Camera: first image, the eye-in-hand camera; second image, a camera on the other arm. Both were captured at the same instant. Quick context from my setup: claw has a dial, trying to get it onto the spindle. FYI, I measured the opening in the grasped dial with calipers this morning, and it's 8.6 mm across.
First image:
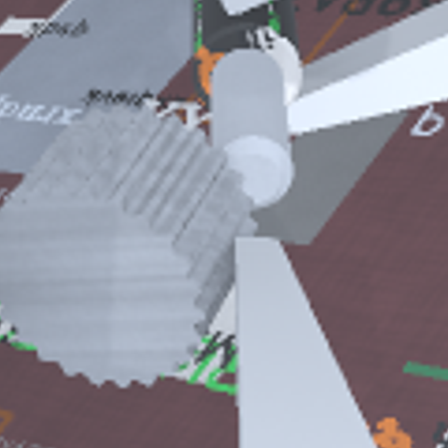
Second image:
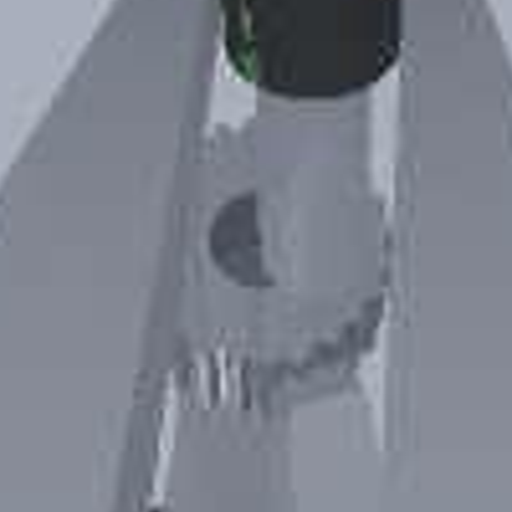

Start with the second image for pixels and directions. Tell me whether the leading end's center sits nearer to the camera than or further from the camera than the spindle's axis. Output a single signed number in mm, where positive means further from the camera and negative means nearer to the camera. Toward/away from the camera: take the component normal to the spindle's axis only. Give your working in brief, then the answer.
The second image: leading end at (261, 239), spindle at (314, 267)
The first image: leading end at (150, 204), spindle at (252, 179)
Let g be the gap along the axis, d the offset away from the second image's camera, and s the offset to the right in the second image
s ≈ -4.2 mm
In the second image it looks -2.4 mm out along the axis: 0.65 g - 0.76 d - 0.01 s = -2.4
In the first image it looks -10.1 mm across the axis (right is positive): -0.97 d + 0.24 s = -10.1
Solving: g = 7.2 mm, d = 9.4 mm
So: +9.4

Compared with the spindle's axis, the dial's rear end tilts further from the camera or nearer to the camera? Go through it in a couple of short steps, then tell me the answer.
Leading end at (261, 239)
10 mm back along its center line: (261, 279)
If it were straight, that would be at (263, 315)
The difference has a component of 31.8 px further from the camera
At about 9.02 px/mm, that's 31.8 / 9.02 = 3.5 mm
Its rear end leans asin(3.5 / 10) = 20° that way, so its leading end points nearer to the camera
So: Further

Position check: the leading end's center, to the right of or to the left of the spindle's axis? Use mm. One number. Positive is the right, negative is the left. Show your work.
Leading end at (261, 239), spindle at (314, 267)
Gap along the axis ≈ 7.3 mm
Pushed straight on, it lands at (259, 179)
Its miss has a component of 53.4 px to the left
Scale that way ≈ 12.72 px/mm
Offset = 53.4 / 12.72 = 4.2 mm
So: -4.2

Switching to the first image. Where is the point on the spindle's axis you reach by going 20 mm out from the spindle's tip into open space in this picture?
(258, 282)

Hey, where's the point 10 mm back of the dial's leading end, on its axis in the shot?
(111, 262)

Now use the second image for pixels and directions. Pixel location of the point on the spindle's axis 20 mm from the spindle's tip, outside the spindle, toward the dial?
(315, 422)

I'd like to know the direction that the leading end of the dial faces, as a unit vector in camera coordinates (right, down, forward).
[0.09, -0.42, -0.90]

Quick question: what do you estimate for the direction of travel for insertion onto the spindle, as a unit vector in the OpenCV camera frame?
[0.05, -0.71, -0.70]

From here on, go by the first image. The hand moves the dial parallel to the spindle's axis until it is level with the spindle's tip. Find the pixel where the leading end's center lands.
(151, 168)

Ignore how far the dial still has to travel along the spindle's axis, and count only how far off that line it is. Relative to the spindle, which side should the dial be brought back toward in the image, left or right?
Right
